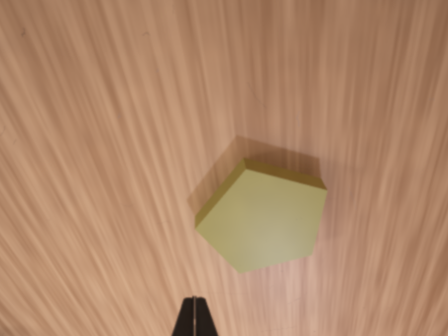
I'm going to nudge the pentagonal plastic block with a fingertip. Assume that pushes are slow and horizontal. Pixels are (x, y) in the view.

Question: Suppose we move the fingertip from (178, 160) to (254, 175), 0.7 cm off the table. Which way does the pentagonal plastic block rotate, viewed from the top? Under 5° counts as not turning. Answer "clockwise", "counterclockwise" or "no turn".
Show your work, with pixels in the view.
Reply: In the view, it goes mostly right.
The center of mass is at (261, 220).
The push's line passes above the center of mass.
Pushing right, above the center of mass, turns it clockwise.
Answer: clockwise
